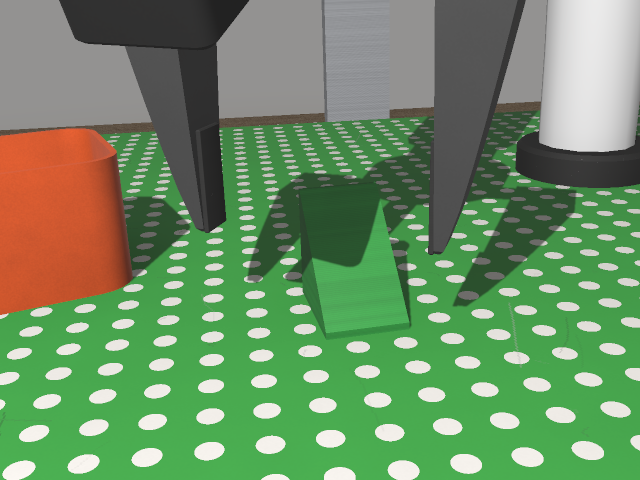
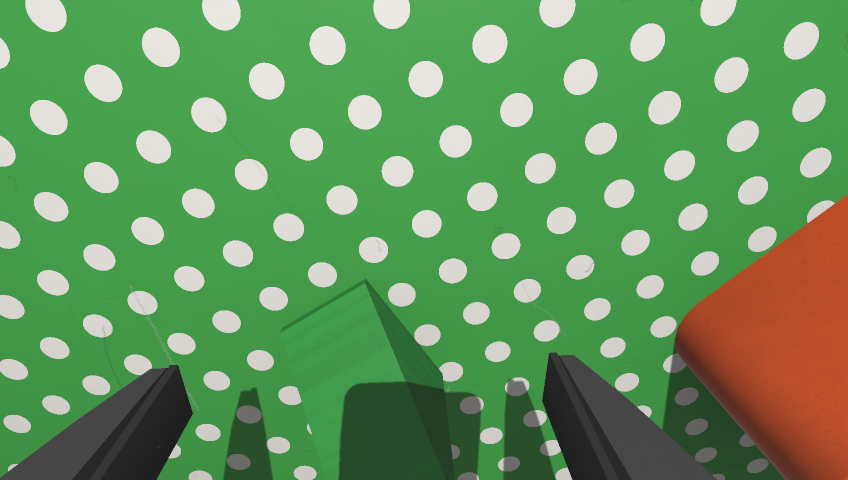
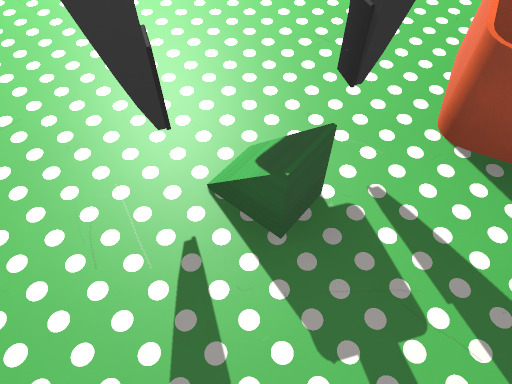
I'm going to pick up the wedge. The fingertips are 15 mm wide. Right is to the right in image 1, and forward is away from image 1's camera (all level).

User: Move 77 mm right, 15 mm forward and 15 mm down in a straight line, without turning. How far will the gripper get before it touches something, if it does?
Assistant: About 33 mm
